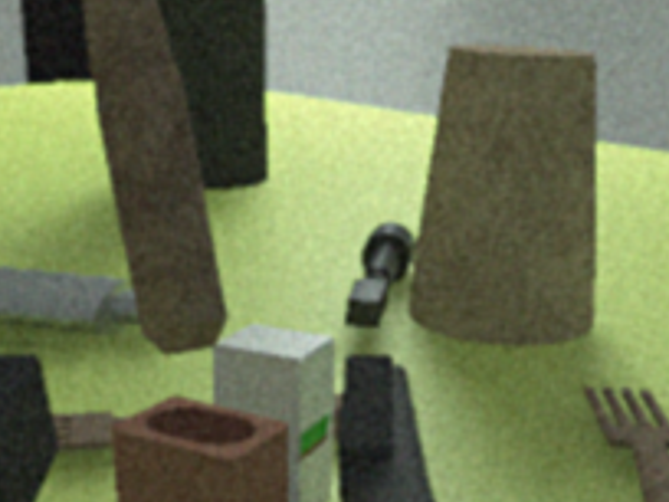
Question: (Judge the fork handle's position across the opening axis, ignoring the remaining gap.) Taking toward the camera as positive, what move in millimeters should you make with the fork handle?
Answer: -2 mm
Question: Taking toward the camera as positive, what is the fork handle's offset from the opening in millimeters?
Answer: 2 mm
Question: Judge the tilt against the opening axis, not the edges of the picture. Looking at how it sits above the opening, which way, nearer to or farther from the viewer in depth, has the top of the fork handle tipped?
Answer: Away from the viewer
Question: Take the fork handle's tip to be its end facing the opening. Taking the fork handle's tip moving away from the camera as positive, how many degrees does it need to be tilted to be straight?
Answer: 17°
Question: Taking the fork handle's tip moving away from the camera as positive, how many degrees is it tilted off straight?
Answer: -17°
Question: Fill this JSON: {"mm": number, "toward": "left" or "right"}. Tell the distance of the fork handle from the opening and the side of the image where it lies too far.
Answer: {"mm": 1, "toward": "left"}
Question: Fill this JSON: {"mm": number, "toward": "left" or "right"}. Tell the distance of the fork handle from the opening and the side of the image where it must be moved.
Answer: {"mm": 1, "toward": "right"}
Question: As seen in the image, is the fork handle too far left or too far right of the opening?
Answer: Too far left
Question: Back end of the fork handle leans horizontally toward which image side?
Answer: Left
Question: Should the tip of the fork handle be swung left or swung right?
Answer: It should be swung left.
